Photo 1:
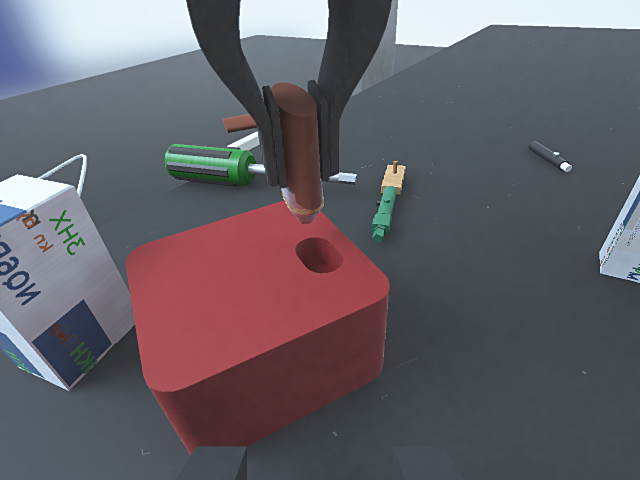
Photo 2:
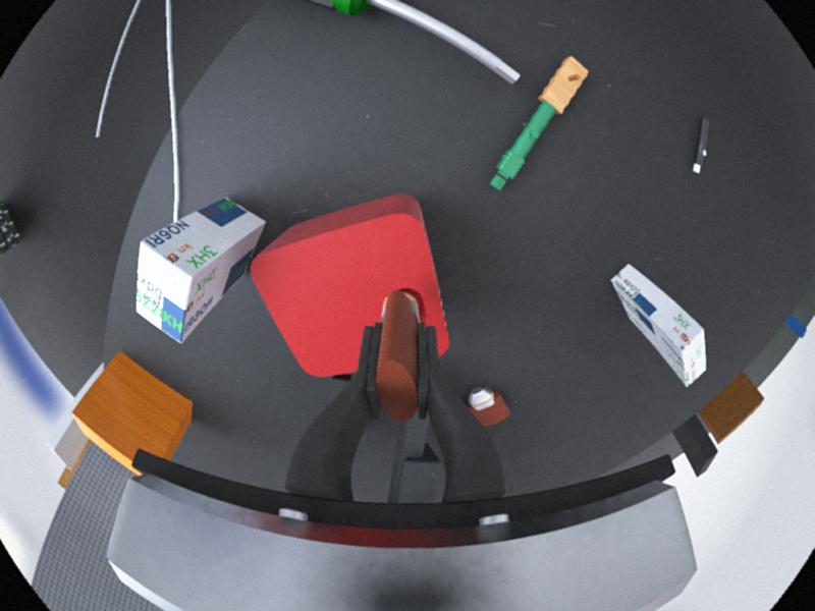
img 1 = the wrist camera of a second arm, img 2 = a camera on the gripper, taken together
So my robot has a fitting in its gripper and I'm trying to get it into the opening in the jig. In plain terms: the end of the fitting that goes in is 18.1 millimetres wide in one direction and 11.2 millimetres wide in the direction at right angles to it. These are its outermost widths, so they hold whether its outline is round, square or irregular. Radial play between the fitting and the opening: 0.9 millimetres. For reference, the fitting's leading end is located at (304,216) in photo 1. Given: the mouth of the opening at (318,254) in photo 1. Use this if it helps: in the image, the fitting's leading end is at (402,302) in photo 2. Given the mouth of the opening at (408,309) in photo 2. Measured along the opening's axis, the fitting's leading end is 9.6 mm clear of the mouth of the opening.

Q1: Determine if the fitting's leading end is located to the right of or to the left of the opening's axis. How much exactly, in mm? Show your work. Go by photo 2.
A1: Leading end at (402,302), opening at (408,309)
Gap along the axis ≈ 9.6 mm
Pushed straight in, it lands at (403,288)
Its miss has a component of 5.8 px to the left
Scale that way ≈ 2.57 px/mm
Offset = 5.8 / 2.57 = 2.3 mm
So: 2.3 mm left
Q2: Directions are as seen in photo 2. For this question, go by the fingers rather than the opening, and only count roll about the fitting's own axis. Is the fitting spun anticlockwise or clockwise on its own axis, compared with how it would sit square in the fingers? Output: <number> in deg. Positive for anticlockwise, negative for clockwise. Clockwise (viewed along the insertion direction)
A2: 6
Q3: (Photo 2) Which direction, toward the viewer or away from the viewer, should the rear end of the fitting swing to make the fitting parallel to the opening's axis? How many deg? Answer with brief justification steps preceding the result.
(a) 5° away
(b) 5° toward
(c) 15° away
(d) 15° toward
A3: If it were straight, the fitting would be seen about 31° from end-on
It's seen about 36° from end-on
Its rear end leans 36 - 31 = 5° away from the viewer, so its leading end points toward the viewer
So: b
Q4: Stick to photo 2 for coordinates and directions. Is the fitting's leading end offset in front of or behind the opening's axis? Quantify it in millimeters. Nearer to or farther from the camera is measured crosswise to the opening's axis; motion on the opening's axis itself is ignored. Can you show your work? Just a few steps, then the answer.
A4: Photo 2: leading end at (402,302), opening at (408,309)
Photo 1: leading end at (304,216), opening at (318,254)
Let g be the gap along the axis, d the offset away from photo 2's camera, and s the offset to the right in photo 2
s ≈ -2.3 mm
In photo 2 it looks -2.7 mm out along the axis: 0.54 g + 0.84 d + 0.02 s = -2.7
In photo 1 it looks 13.1 mm out along the axis: 0.78 g - 0.62 d + 0.11 s = 13.1
Solving: g = 9.7 mm, d = -9.4 mm
So: 9.4 mm in front
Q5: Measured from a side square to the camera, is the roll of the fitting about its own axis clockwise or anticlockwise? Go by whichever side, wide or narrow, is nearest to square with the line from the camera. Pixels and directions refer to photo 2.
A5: Anticlockwise
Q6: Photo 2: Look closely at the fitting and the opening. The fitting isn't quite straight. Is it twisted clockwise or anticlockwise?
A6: clockwise
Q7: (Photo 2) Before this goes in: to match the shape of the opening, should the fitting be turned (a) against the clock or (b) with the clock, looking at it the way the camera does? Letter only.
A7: a
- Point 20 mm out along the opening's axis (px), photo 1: (314,203)
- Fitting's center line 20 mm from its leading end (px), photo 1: (299,164)
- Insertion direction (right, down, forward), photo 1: [0.06, 0.79, 0.62]
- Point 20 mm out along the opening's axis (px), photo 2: (408,341)
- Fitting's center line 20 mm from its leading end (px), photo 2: (400,341)
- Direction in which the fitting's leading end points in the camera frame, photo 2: [0.01, -0.60, 0.80]
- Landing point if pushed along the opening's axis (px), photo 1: (306,239)
